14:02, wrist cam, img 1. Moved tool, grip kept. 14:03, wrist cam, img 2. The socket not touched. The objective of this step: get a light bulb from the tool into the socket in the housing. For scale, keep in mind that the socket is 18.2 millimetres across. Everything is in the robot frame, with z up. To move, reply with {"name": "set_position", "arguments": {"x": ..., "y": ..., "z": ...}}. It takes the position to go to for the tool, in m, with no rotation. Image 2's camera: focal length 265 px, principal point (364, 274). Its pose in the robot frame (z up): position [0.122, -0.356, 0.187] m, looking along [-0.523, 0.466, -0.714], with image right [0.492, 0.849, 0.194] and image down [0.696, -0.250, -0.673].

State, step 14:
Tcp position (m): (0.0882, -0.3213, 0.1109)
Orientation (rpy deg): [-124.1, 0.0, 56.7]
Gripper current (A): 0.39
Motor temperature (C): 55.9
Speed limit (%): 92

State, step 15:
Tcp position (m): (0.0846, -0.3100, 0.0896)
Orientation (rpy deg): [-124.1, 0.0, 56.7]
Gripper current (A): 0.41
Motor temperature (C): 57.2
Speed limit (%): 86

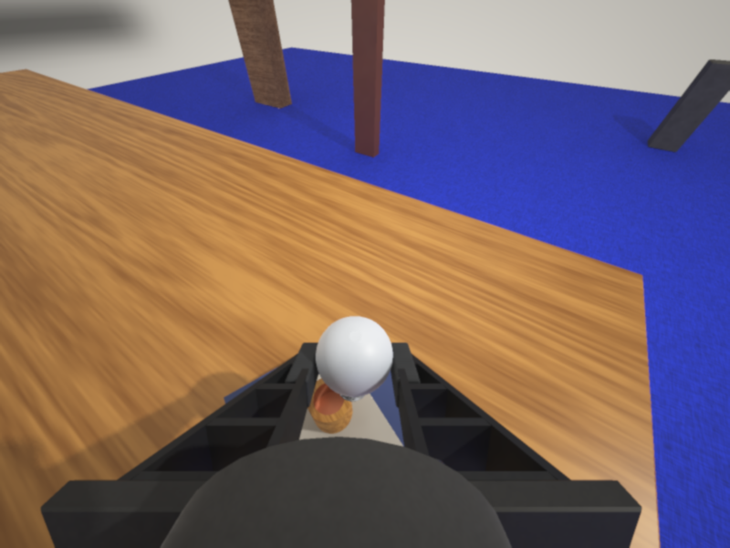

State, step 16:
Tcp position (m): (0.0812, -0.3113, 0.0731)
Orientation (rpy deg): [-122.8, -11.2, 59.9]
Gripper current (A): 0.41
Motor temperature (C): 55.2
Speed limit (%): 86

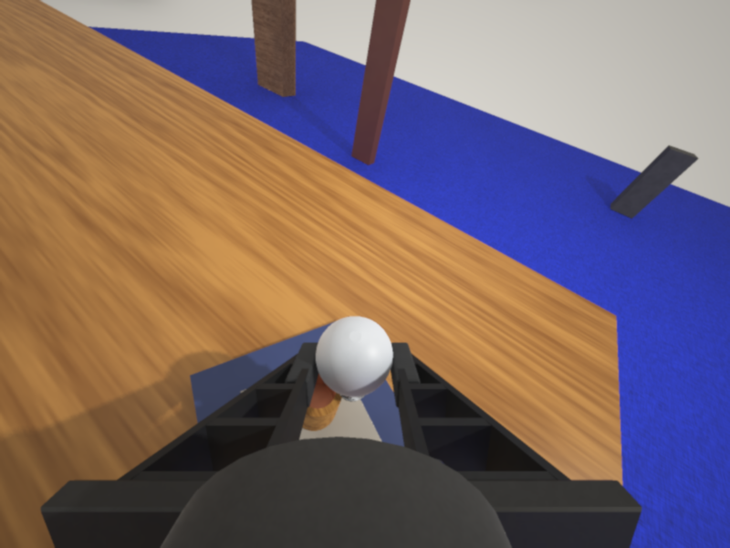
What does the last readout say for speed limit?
86%
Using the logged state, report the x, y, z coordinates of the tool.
(0.0812, -0.3113, 0.0731)
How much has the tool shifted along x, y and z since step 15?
(-0.0034, -0.0013, -0.0165)
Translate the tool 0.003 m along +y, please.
{"name": "set_position", "arguments": {"x": 0.0812, "y": -0.3083, "z": 0.0731}}
